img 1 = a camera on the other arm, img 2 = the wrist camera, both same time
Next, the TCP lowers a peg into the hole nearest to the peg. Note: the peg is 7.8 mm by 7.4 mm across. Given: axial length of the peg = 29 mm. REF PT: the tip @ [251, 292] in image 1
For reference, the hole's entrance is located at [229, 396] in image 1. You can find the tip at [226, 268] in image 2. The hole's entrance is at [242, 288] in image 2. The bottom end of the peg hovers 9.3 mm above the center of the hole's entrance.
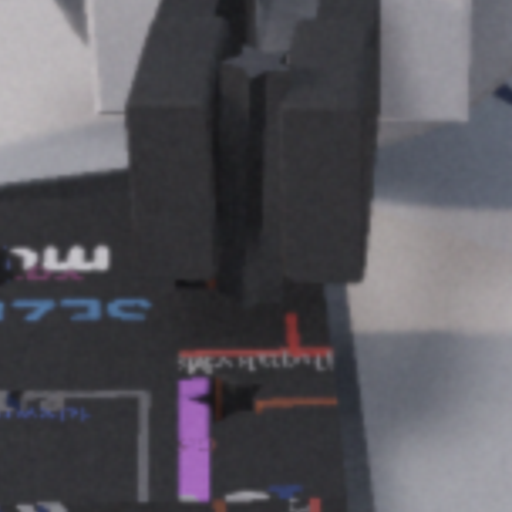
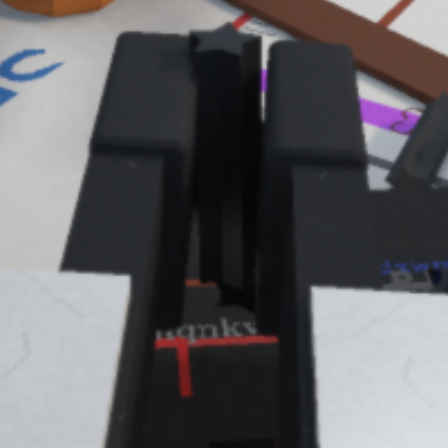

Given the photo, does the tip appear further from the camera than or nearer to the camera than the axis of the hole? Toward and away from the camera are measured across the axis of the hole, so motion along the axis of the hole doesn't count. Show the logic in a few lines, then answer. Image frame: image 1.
Image 1: tip at [251, 292], hole at [229, 396]
Image 2: tip at [226, 268], hole at [242, 288]
Let g be the gap along the axis, d the offset away from image 1's camera, and s the offset to the right in image 1
s ≈ 2.7 mm
In image 1 it looks 12.0 mm out along the axis: 0.82 g + 0.57 d = 12.0
In image 2 it looks 2.1 mm out along the axis: 0.77 g - 0.64 d - 0.07 s = 2.1
Solving: g = 9.3 mm, d = 7.6 mm
Answer: Further
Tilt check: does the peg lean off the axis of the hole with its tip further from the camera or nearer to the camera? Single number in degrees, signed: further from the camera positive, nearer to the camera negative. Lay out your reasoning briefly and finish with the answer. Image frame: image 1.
If it were straight, the peg would be seen about 58° from end-on
It's seen about 57° from end-on
Its upper end leans 58 - 57 = 1° nearer to the camera, so its tip points further from the camera
Answer: 1
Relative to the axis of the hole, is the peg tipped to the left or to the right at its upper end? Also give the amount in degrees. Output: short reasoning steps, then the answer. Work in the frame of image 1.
Tip at [251, 292]
20 mm back along its center line: [256, 139]
If it were straight, that would be at [250, 138]
The difference has a component of 5.5 px to the right
At about 9.08 px/mm, that's 5.5 / 9.08 = 0.6 mm
Its upper end leans asin(0.6 / 20) = 2° that way, so its tip points to the left
Answer: 2 deg right
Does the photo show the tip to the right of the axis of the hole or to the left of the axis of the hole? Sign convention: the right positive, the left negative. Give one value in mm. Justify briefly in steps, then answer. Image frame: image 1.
Tip at [251, 292], hole at [229, 396]
Gap along the axis ≈ 9.3 mm
Pushed straight in, it lands at [252, 359]
Its miss has a component of 23.5 px to the right
Scale that way ≈ 8.56 px/mm
Offset = 23.5 / 8.56 = 2.7 mm
Answer: 2.7
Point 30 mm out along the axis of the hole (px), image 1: [225, 166]
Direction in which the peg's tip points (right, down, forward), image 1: [-0.05, 0.79, 0.61]
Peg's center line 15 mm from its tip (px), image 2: [224, 156]
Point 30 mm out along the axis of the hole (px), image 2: [249, 76]
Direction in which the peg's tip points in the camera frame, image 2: [0.01, 0.92, 0.39]
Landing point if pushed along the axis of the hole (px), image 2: [224, 332]
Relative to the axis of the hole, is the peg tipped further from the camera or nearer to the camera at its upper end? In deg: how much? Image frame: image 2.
0 deg
